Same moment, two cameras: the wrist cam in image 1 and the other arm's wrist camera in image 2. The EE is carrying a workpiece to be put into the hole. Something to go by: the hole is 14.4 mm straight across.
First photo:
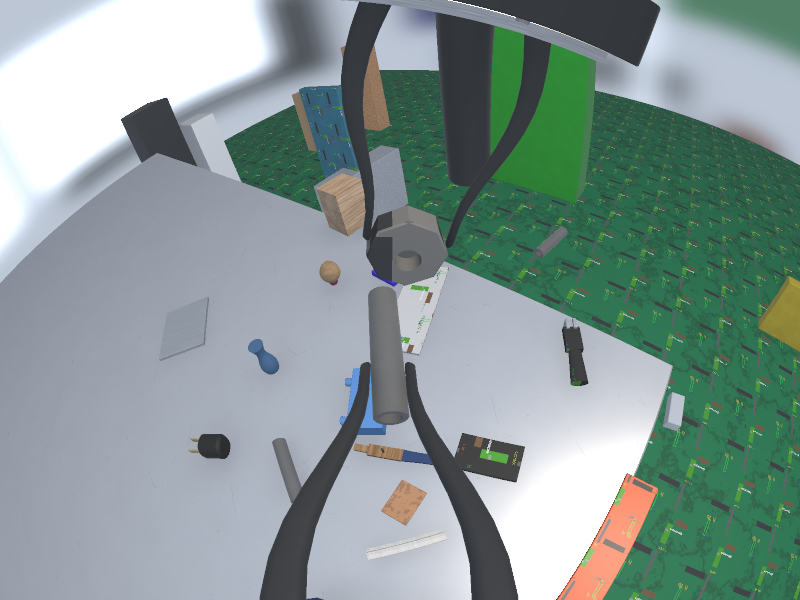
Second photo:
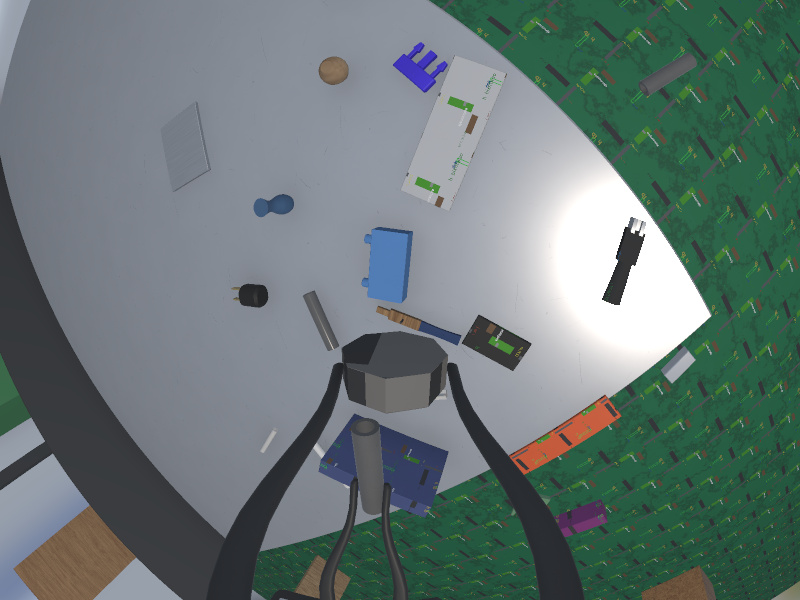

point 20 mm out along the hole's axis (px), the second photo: [395, 418]
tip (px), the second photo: [365, 426]
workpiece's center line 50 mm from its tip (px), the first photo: [389, 389]
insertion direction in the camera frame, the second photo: [0.01, -0.96, -0.28]
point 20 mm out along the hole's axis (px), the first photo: [410, 286]
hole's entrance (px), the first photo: [408, 260]
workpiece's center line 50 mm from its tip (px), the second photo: [372, 492]
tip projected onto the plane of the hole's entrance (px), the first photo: [381, 261]
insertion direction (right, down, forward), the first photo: [-0.04, -0.69, 0.72]
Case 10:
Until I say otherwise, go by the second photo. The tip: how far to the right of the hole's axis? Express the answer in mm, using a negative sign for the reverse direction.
-14.0
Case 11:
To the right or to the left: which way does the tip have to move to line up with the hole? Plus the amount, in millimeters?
right, 14.0 mm
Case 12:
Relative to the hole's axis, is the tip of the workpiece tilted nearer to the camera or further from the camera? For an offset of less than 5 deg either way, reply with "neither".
neither
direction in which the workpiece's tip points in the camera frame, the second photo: [-0.03, -0.95, -0.31]
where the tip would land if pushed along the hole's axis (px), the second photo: [363, 379]
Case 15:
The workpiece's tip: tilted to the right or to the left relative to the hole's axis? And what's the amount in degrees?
left, 3 deg
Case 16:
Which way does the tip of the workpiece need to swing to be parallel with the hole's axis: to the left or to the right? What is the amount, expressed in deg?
right, 3 deg
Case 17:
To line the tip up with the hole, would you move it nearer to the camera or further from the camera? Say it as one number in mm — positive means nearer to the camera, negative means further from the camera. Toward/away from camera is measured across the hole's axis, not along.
2.3
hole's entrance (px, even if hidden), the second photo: [395, 381]
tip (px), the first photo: [382, 296]
